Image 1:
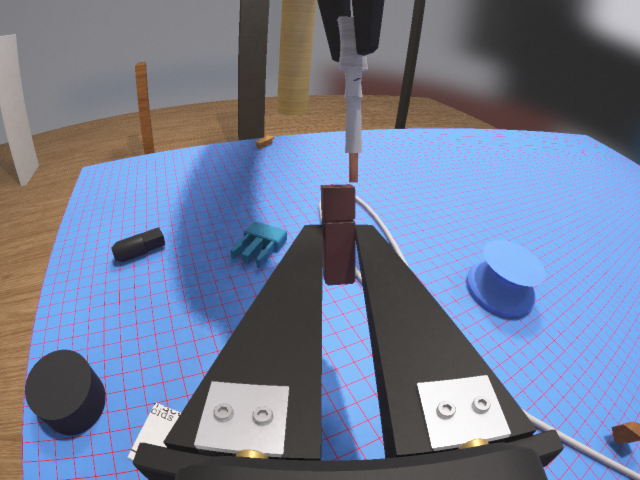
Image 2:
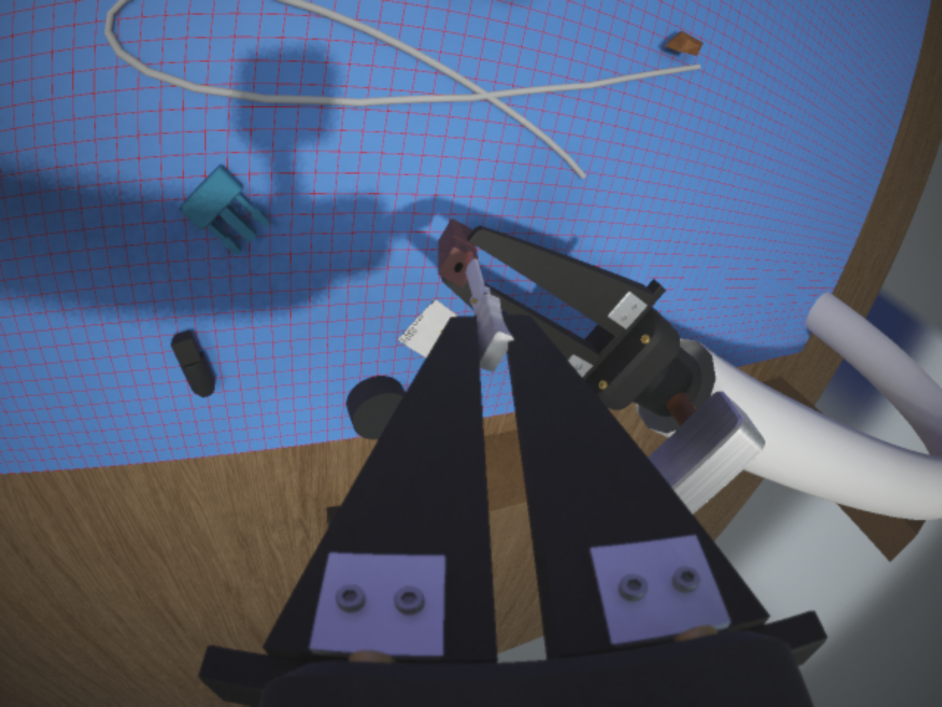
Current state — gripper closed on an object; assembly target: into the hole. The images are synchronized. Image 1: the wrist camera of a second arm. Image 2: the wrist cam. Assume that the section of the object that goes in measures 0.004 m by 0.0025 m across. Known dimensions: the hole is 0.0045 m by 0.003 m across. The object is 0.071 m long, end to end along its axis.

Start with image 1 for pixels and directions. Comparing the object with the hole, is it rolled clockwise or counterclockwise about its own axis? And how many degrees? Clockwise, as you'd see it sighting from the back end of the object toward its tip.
Hard to tell from this view: probably between 13.0° clockwise and 23.0° counterclockwise. A closer look or another angle would help.
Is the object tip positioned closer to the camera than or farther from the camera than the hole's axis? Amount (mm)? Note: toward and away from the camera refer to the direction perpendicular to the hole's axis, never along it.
Farther, 0.6 mm
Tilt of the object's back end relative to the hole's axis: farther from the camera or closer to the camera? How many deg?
Closer, 2.7°
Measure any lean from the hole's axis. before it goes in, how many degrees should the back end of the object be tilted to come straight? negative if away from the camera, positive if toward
-2.7°
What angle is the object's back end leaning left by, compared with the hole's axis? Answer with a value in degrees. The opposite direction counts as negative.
-0.9
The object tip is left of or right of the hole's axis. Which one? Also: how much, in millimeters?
Right, 6.8 mm
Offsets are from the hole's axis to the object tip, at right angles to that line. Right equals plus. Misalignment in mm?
6.8 mm
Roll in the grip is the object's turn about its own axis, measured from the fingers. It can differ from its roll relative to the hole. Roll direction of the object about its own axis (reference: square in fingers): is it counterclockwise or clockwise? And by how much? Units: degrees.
Hard to tell from this view: probably between 43.0° clockwise and 7.0° clockwise. A closer look or another angle would help.
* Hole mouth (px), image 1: [337, 186]
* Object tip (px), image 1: [353, 182]
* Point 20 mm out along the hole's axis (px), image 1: [336, 138]
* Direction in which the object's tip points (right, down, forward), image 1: [0.01, 0.95, 0.30]
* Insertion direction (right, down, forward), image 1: [0.02, 0.97, 0.25]
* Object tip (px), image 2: [468, 255]
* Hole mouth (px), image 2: [458, 267]
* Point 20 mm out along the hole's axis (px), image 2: [460, 287]
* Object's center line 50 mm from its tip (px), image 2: [485, 315]
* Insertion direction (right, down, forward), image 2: [-0.07, -0.50, 0.86]
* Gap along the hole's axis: 1.5 mm
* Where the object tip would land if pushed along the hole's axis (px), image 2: [468, 254]
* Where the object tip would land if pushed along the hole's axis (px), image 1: [353, 185]
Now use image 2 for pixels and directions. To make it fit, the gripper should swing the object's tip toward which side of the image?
Right
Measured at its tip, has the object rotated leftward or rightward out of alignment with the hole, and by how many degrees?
Leftward, 2.5°
